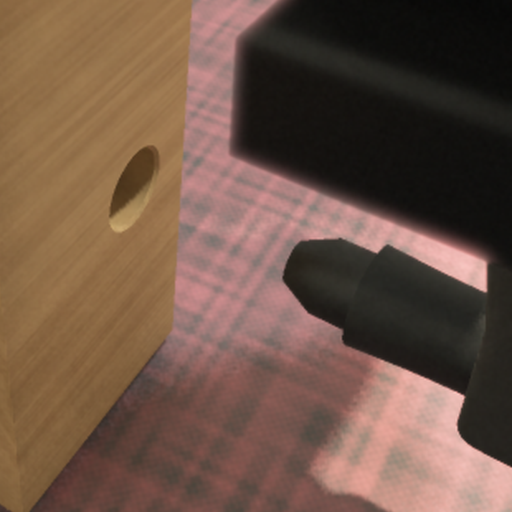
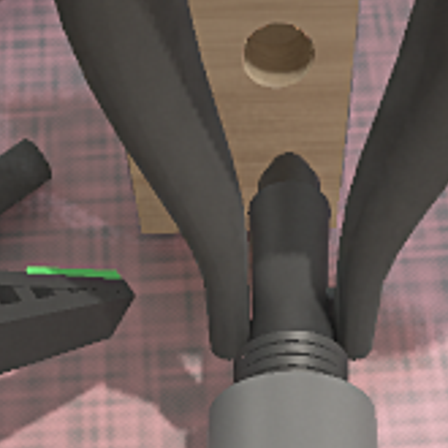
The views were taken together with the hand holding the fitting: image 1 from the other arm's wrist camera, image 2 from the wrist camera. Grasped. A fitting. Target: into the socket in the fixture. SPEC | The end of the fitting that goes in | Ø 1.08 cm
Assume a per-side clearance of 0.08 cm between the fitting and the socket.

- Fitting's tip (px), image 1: (293, 261)
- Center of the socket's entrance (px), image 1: (135, 188)
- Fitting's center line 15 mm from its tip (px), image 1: (401, 310)
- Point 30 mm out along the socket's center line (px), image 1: (331, 276)
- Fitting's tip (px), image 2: (288, 166)
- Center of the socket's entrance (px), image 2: (277, 56)
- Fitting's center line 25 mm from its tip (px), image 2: (290, 282)
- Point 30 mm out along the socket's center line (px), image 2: (285, 186)
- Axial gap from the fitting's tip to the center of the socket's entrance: 24.5 mm
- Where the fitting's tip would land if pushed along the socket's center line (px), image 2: (282, 62)
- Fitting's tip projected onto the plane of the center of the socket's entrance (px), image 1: (138, 192)
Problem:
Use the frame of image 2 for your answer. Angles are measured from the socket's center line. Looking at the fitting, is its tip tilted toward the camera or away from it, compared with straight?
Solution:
away
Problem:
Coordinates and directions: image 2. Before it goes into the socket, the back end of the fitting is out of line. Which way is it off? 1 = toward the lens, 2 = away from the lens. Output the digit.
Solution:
1
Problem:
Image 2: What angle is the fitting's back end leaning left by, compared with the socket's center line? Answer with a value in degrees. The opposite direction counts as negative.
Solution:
2
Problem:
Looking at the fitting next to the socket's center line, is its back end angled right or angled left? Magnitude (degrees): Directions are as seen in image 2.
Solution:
2 degrees left
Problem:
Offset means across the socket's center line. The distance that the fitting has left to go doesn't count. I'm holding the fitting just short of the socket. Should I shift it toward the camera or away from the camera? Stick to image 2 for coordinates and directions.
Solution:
I should shift it toward the camera.
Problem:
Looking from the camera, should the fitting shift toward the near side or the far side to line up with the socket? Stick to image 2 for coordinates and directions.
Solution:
Near side
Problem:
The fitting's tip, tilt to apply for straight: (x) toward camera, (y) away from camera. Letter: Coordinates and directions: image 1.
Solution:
x
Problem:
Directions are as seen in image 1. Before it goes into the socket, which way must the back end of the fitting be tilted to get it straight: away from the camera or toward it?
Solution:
The back end must be tilted 3° away from the camera.
